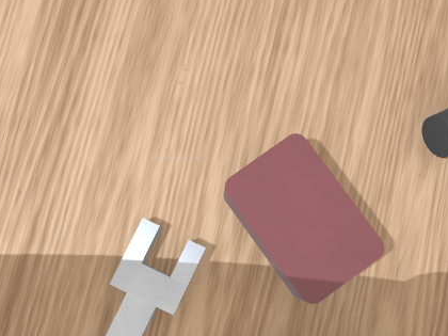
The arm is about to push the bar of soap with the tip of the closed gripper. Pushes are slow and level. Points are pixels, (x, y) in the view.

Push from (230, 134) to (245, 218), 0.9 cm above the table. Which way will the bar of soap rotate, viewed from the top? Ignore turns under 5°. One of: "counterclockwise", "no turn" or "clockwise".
counterclockwise
